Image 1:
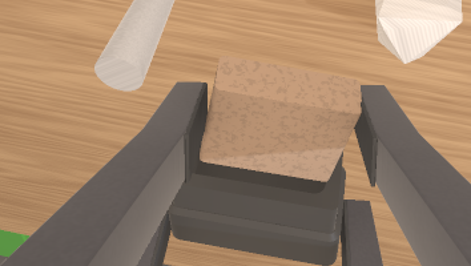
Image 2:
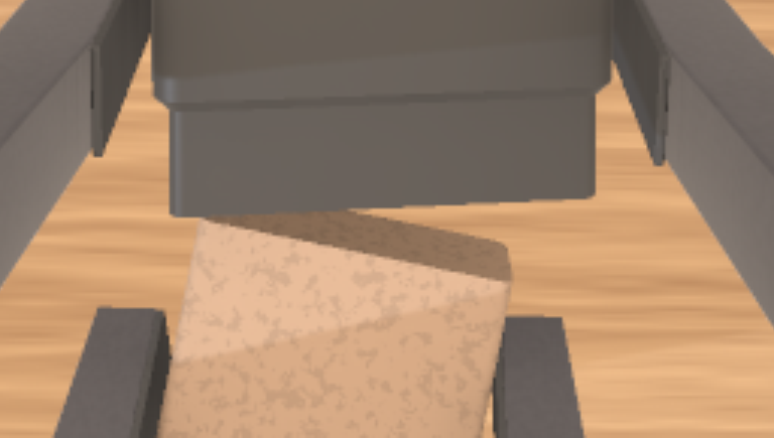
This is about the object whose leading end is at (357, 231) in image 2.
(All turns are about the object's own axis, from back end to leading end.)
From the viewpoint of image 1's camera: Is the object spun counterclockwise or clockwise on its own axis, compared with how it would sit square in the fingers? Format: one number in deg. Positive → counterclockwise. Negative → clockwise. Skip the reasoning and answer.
-2

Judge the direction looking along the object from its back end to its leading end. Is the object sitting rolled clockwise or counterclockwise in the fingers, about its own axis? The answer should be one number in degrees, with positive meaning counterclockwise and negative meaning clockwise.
-2

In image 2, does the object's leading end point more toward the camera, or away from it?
Toward
